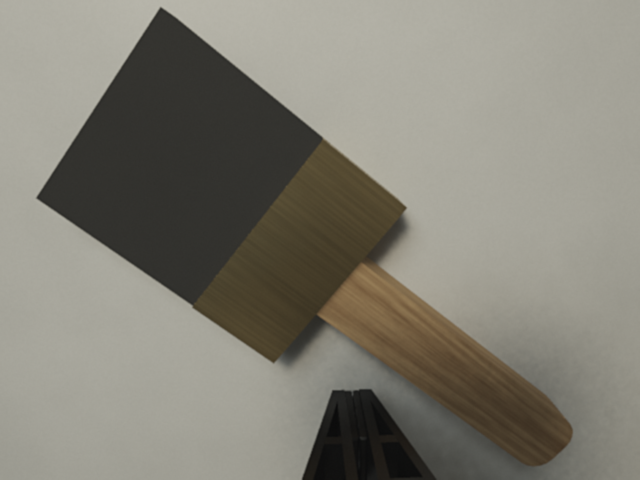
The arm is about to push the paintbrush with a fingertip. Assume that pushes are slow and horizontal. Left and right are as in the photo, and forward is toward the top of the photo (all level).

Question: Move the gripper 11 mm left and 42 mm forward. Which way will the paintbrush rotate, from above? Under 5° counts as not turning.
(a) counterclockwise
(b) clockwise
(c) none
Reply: c

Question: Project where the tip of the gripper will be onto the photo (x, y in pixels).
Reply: (311, 272)
